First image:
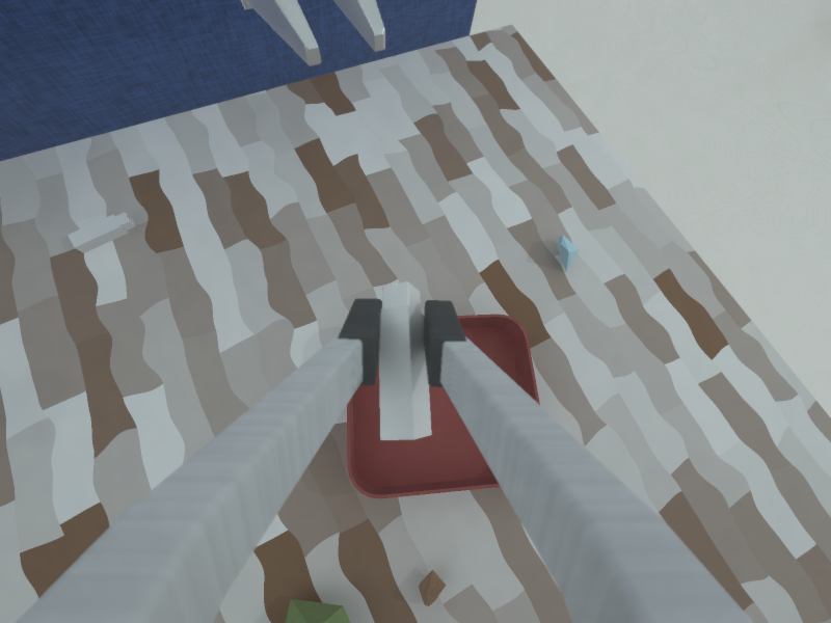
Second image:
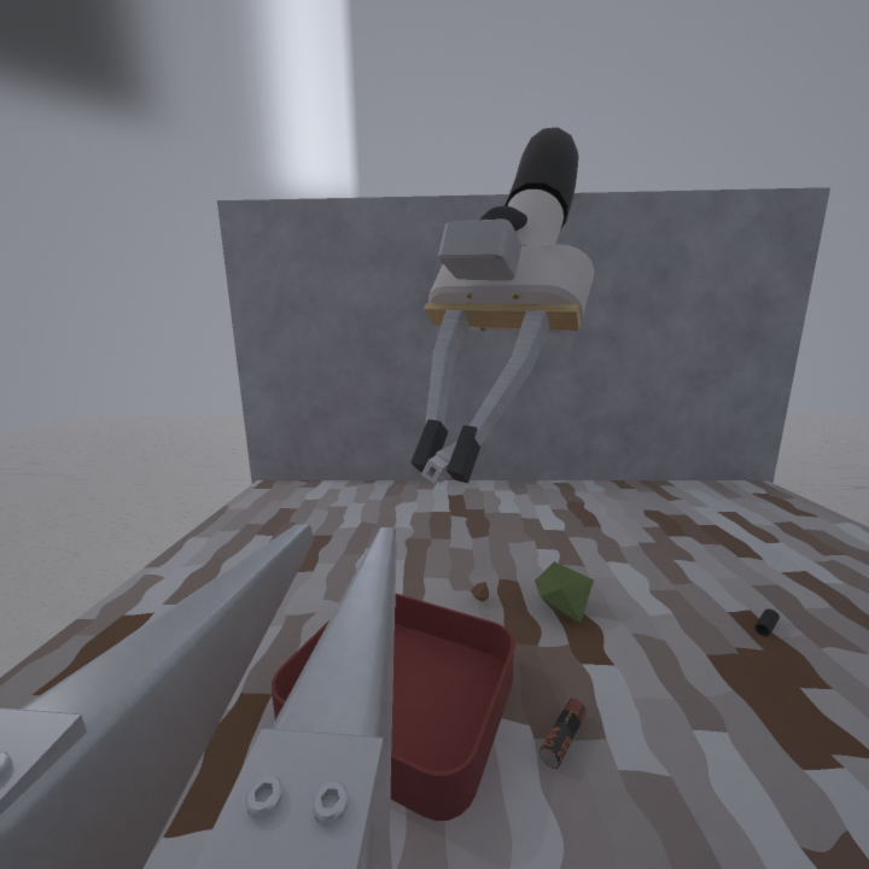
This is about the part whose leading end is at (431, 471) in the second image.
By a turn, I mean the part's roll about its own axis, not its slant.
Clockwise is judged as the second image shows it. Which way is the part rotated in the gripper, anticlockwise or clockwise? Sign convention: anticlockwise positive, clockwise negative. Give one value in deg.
-23.6
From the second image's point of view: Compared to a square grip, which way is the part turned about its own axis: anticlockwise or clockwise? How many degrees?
23.6° clockwise
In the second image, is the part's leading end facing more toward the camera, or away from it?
toward
